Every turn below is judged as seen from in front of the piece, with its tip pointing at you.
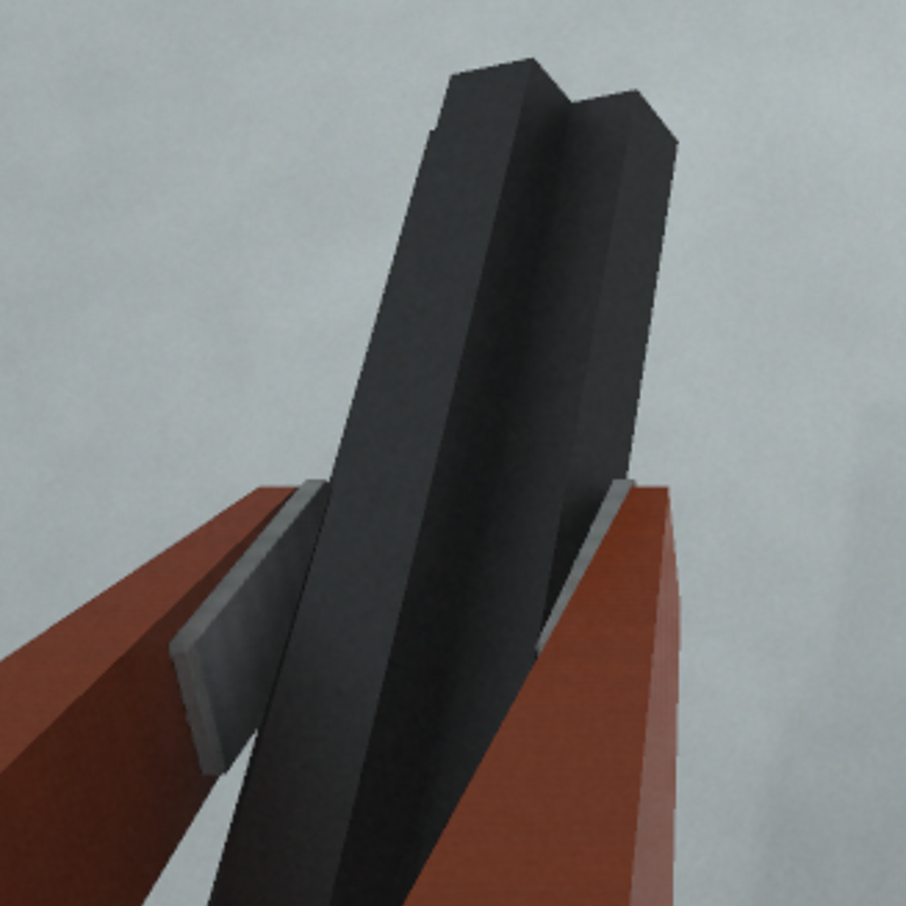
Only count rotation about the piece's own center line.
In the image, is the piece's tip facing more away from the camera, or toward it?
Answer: away
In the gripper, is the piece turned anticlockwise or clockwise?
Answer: clockwise
